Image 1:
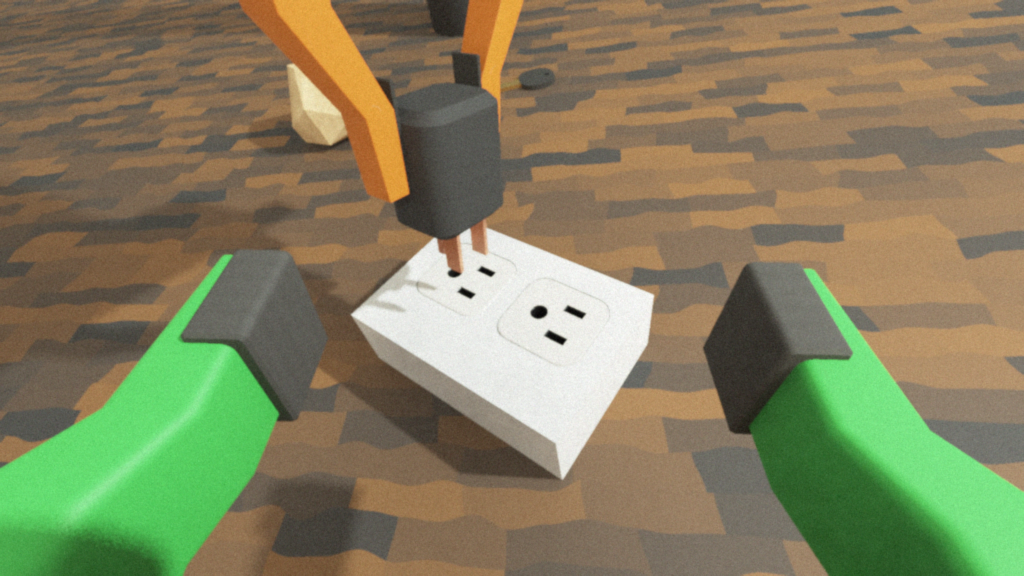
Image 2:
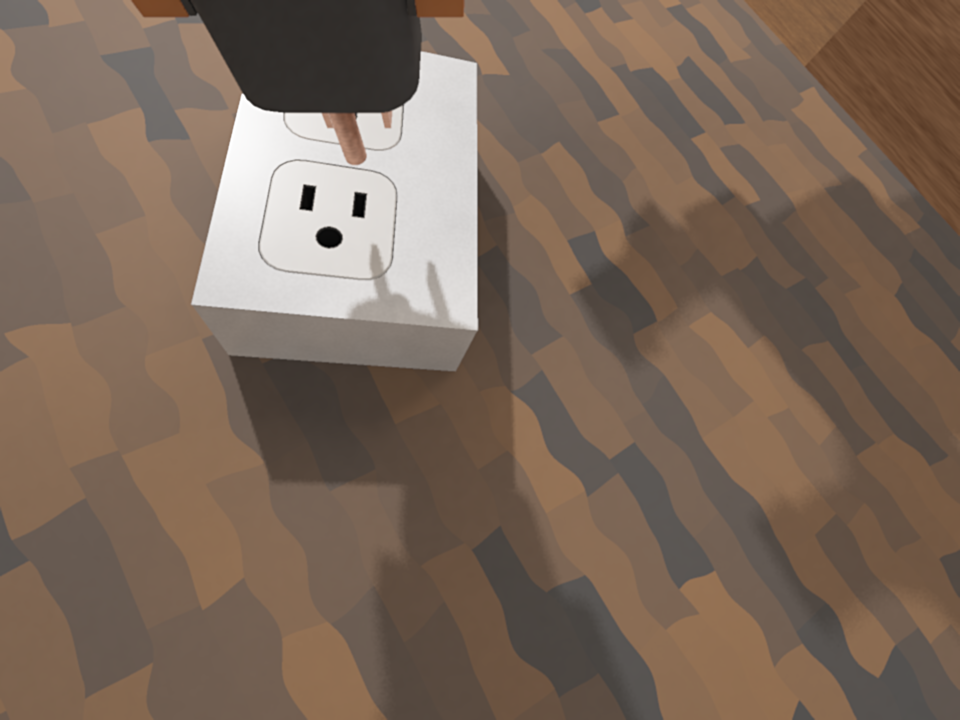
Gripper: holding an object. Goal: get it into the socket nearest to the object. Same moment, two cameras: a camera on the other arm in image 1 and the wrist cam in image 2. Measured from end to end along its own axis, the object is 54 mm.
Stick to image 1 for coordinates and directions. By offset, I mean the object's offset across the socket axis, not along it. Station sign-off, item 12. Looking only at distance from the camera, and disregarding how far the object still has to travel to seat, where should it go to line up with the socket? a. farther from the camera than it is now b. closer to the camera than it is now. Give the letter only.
a
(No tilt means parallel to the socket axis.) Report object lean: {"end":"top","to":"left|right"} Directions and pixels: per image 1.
{"end":"top","to":"right"}
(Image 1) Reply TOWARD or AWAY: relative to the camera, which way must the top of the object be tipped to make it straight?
TOWARD
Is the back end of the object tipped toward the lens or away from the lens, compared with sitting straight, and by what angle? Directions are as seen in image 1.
Away from the lens, 9.6°
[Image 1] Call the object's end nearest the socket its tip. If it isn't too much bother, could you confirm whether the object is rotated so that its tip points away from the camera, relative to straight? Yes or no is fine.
No
